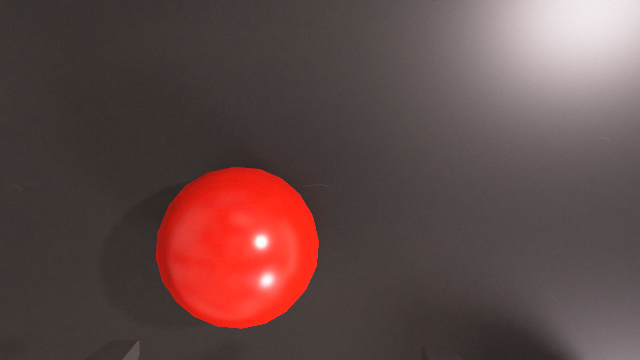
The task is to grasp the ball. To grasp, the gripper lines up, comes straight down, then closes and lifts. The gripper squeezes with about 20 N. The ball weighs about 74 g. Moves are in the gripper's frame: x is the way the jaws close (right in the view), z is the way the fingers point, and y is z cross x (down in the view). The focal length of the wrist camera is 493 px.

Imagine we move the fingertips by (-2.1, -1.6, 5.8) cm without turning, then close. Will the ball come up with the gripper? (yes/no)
yes
